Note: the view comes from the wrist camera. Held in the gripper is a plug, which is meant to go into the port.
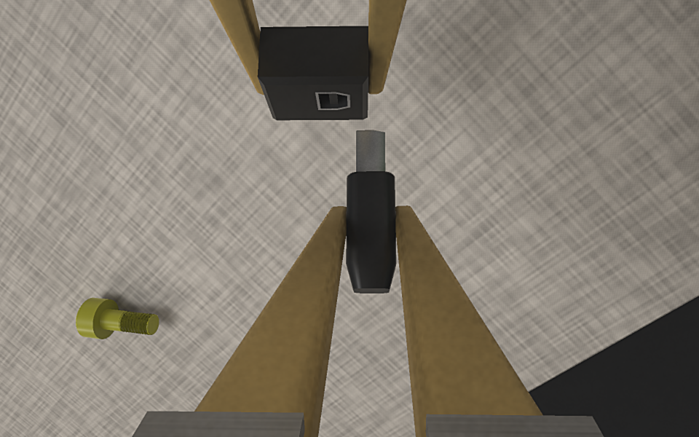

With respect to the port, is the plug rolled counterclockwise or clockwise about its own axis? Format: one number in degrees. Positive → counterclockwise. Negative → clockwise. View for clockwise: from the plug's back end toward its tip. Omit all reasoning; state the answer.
2
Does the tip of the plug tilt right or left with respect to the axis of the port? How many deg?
0 deg
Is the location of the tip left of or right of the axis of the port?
Right
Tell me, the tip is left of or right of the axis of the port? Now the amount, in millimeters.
Right, 10 mm
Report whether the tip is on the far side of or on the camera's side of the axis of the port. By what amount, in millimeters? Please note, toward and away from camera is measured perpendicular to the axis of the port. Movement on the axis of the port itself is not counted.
Camera's side, 1 mm
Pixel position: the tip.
[370, 136]
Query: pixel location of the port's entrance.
[333, 101]
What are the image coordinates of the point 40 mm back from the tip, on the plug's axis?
[371, 290]
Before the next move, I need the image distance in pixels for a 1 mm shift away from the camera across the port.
1.8
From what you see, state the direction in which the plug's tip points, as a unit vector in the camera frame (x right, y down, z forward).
[0.01, -0.96, 0.27]
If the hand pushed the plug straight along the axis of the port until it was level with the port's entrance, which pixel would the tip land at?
[370, 100]
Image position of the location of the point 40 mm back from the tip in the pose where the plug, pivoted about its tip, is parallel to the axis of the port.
[371, 289]
